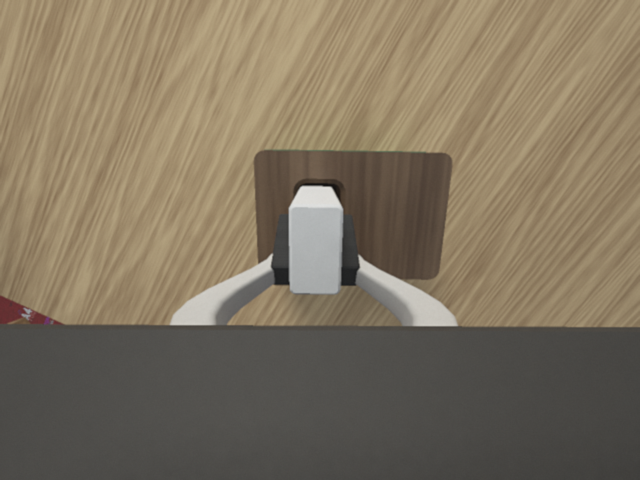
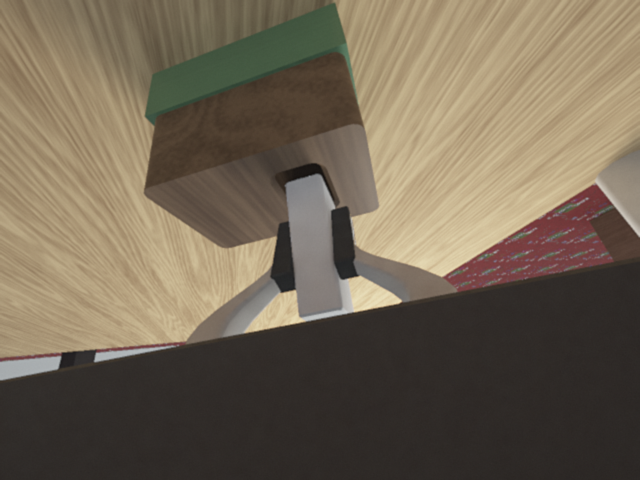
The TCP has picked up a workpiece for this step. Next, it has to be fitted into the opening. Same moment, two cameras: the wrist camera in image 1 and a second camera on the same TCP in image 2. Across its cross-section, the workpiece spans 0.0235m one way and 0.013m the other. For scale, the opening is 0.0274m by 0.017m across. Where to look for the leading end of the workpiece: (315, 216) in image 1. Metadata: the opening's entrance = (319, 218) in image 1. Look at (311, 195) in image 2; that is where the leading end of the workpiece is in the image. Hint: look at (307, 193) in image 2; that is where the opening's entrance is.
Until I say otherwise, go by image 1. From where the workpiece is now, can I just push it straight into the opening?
Yes. It's lined up and straight, so slide it straight in.

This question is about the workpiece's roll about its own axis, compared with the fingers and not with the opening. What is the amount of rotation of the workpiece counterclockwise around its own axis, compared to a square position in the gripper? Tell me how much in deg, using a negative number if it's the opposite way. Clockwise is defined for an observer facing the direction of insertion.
0
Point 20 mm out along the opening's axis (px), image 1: (319, 229)
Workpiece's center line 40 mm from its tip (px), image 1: (315, 244)
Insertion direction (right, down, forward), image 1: [-0.01, -0.26, 0.97]
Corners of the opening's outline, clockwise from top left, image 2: (271, 178), (319, 164), (337, 205), (298, 216)
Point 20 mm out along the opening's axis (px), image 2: (313, 240)
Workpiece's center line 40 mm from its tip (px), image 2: (326, 298)
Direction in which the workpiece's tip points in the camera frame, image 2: [-0.13, -0.88, 0.45]
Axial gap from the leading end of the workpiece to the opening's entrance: 0.8 mm
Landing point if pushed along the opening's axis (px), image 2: (311, 193)
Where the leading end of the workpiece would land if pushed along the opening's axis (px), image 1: (315, 215)

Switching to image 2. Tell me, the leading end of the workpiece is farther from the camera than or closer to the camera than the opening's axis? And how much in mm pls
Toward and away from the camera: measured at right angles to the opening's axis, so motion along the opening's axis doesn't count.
Farther, 0.6 mm
